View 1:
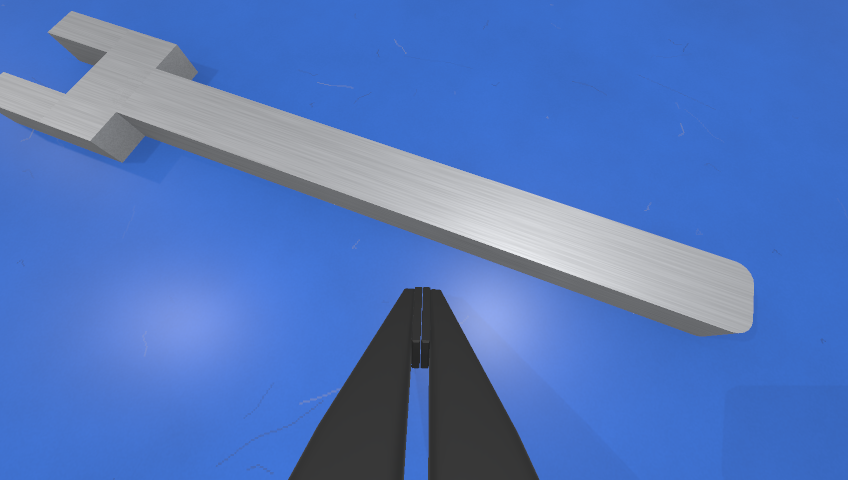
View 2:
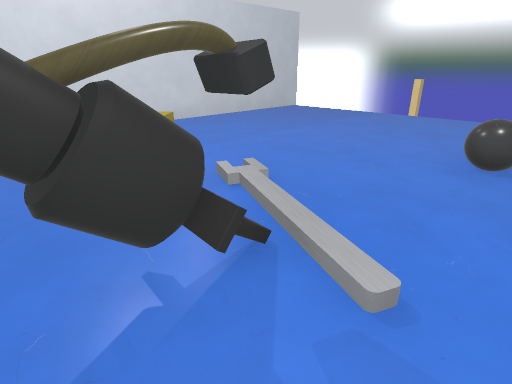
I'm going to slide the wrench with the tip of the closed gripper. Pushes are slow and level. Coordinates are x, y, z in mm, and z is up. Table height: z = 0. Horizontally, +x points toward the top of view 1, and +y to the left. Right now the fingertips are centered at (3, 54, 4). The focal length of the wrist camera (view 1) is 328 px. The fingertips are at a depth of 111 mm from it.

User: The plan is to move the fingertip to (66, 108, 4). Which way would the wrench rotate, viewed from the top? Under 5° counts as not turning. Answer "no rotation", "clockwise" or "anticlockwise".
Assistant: no rotation

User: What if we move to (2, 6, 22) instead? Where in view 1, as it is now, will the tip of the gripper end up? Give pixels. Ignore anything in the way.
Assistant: (588, 289)

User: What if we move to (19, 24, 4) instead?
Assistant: (507, 255)

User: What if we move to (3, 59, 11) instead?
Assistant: (409, 295)
